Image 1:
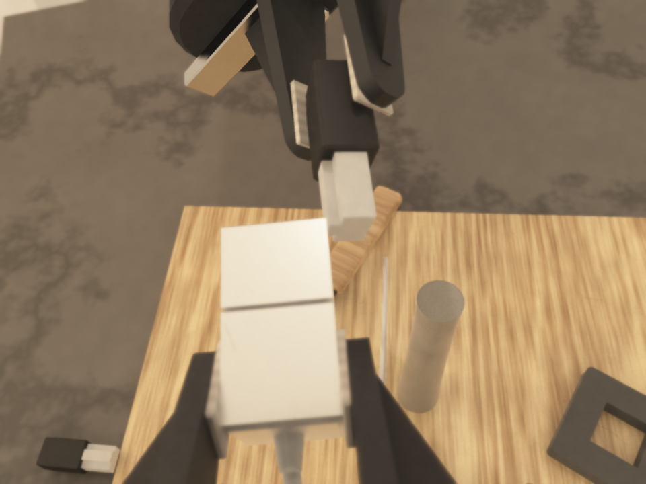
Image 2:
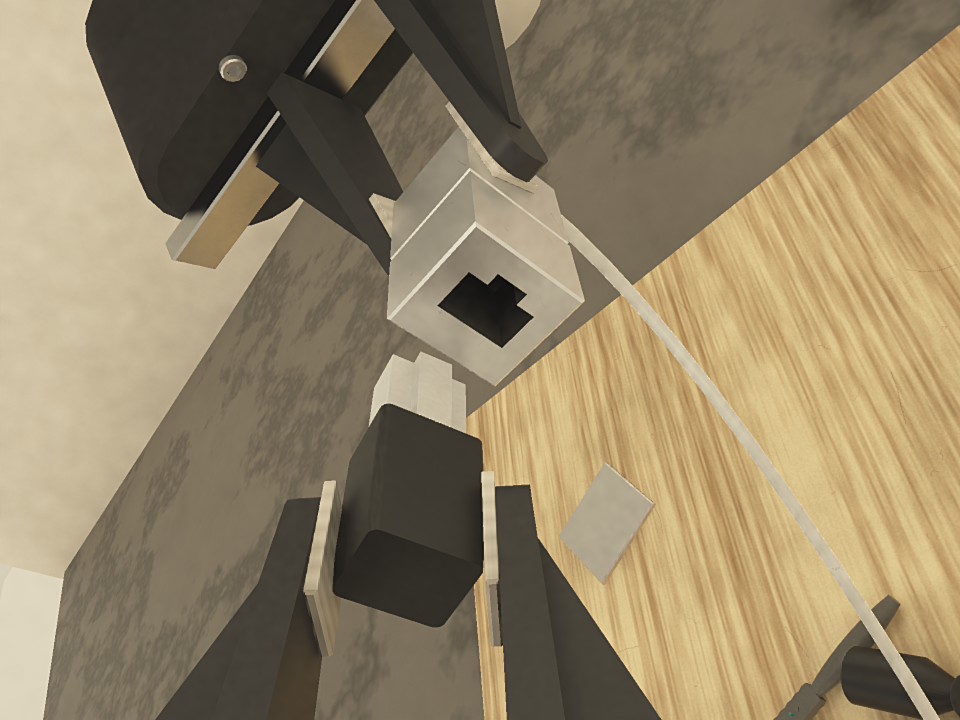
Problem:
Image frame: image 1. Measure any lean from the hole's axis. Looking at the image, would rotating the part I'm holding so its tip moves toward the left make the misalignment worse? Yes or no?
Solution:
No
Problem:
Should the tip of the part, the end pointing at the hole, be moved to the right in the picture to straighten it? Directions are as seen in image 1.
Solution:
No
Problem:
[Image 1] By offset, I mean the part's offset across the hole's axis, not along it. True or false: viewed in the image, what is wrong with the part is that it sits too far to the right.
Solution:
True
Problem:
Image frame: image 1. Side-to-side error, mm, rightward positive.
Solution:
15.0 mm
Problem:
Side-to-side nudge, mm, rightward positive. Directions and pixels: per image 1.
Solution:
-15.0 mm
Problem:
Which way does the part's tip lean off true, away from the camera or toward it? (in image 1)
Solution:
Away
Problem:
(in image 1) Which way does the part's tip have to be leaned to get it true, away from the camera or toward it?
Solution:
Toward
